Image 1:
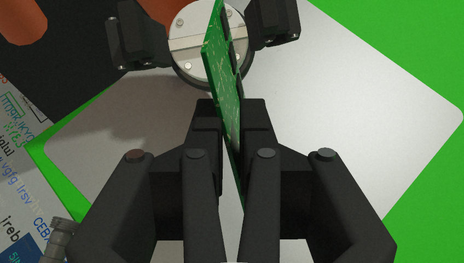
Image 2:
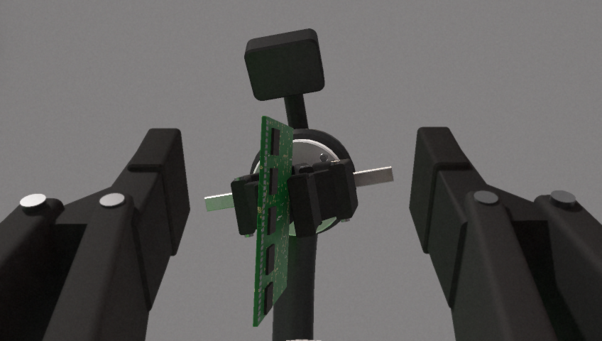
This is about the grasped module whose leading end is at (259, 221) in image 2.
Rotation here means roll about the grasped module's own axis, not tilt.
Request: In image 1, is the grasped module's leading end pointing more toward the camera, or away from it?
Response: Away
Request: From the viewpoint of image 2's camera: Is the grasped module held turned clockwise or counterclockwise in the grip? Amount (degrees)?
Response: 12° clockwise
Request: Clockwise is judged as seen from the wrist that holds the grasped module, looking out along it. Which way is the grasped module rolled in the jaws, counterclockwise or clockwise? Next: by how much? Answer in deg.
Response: 12° counterclockwise
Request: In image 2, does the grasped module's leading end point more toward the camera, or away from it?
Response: Toward
